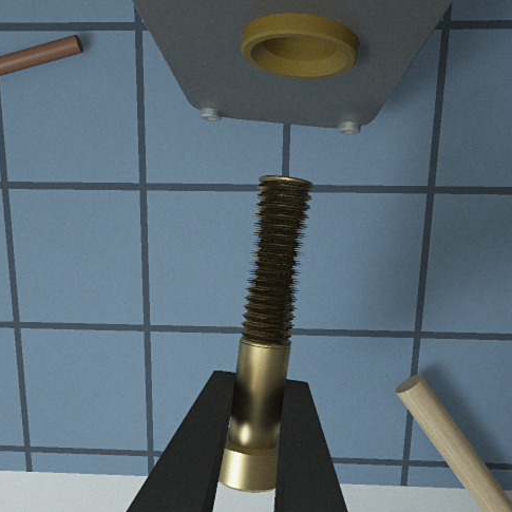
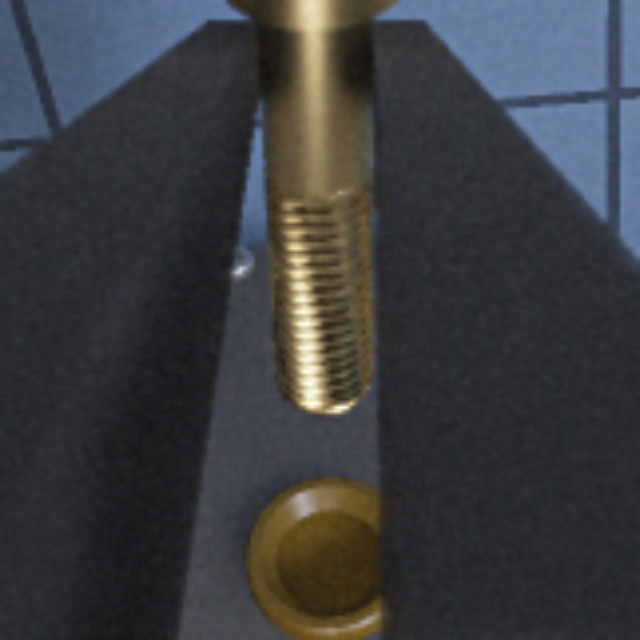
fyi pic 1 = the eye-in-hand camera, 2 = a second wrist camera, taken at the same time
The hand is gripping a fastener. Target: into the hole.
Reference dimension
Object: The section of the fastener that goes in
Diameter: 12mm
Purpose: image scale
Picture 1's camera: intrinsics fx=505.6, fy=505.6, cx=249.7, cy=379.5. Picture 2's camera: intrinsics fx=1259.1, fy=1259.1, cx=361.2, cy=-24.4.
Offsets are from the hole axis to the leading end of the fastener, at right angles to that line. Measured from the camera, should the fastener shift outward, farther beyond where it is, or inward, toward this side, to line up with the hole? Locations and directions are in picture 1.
Inward
